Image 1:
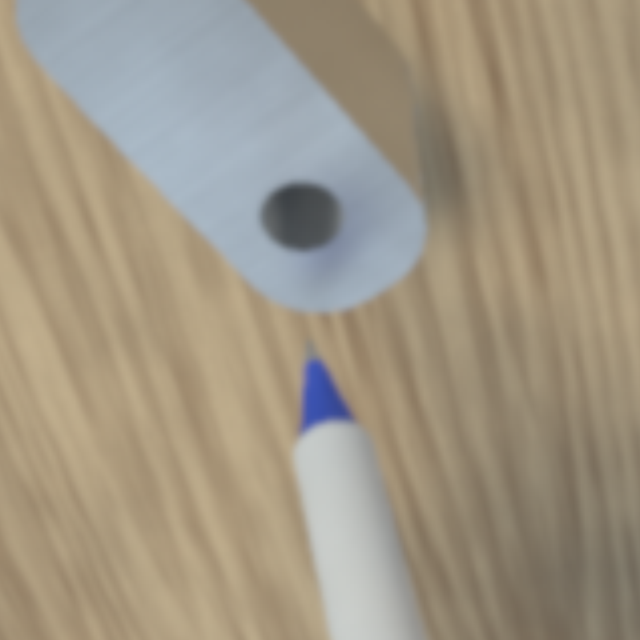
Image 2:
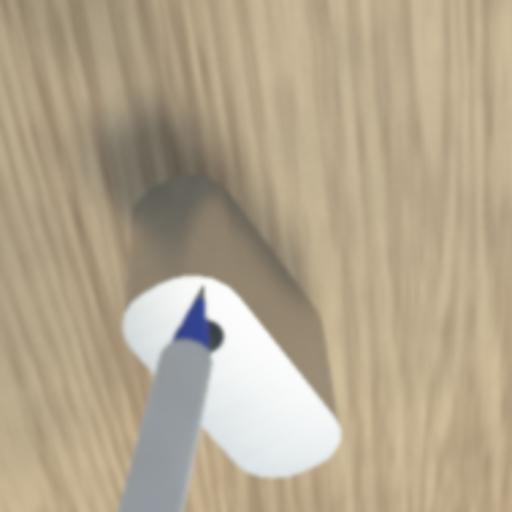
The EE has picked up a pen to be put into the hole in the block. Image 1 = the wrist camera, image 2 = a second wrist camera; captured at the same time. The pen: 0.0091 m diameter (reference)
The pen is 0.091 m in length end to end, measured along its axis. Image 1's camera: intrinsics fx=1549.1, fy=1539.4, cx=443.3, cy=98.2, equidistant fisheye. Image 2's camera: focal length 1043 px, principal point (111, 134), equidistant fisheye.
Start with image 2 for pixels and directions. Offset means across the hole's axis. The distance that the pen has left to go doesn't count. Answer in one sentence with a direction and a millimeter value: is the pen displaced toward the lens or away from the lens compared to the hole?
It is displaced 15.7 mm toward the lens.
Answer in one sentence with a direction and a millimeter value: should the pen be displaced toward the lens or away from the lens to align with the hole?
It should be displaced 15.7 mm away from the lens.
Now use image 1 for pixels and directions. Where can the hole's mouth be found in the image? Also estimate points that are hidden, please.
(301, 217)
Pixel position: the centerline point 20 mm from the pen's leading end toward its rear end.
(333, 447)
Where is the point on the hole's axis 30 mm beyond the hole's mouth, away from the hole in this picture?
(296, 374)
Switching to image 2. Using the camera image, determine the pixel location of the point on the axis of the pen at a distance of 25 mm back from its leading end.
(182, 378)
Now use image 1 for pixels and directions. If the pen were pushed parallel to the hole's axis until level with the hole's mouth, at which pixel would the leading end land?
(309, 321)
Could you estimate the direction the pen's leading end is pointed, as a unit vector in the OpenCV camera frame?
[-0.20, -0.47, 0.86]
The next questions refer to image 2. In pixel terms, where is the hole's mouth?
(199, 337)
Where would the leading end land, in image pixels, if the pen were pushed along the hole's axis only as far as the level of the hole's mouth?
(202, 271)
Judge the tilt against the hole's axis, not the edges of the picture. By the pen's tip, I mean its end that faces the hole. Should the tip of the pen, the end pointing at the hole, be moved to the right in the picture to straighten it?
No
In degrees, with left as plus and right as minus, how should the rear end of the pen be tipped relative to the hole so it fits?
-8°
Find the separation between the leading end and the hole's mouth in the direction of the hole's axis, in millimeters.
4.3
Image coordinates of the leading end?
(203, 285)
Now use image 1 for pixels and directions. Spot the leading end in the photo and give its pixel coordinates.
(309, 342)
